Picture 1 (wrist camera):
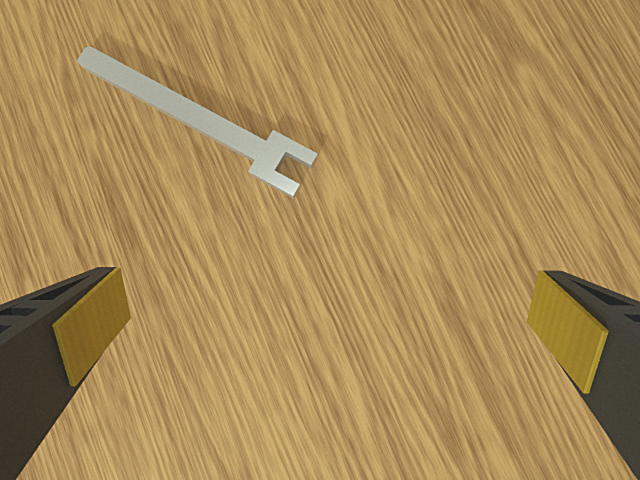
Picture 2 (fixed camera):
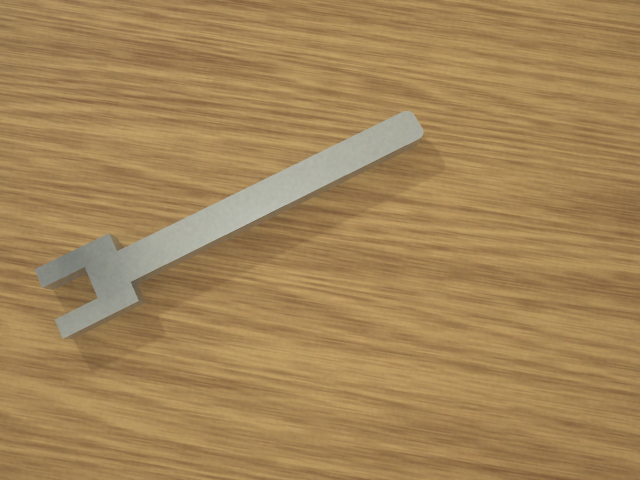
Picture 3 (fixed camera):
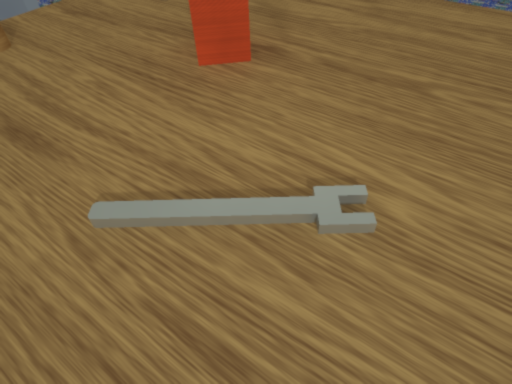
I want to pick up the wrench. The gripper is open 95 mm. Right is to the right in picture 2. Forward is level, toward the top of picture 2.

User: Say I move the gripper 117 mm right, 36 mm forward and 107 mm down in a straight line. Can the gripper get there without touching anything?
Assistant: Yes.
